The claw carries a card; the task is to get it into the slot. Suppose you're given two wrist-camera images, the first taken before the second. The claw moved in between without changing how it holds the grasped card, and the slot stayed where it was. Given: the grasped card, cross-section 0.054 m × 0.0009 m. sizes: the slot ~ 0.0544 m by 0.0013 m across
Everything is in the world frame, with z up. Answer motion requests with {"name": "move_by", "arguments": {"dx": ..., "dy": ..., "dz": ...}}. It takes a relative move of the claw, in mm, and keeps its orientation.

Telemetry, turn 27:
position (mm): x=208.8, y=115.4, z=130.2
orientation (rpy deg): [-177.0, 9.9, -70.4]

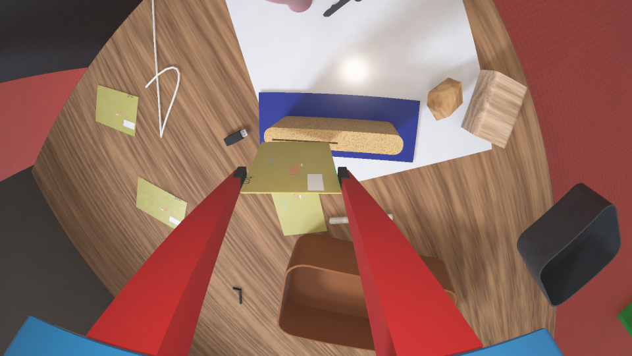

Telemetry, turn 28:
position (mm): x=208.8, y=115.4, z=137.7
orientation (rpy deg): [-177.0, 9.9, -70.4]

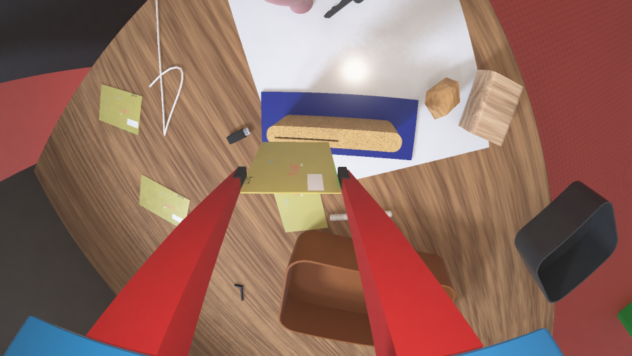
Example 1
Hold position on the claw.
{"name": "move_by", "arguments": {"dx": 0.0, "dy": 0.0, "dz": 0.0}}
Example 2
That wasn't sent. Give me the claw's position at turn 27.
x=208.8, y=115.4, z=130.2
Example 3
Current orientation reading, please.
[-177.0, 9.9, -70.4]
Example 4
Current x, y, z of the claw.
x=208.8, y=115.4, z=137.7
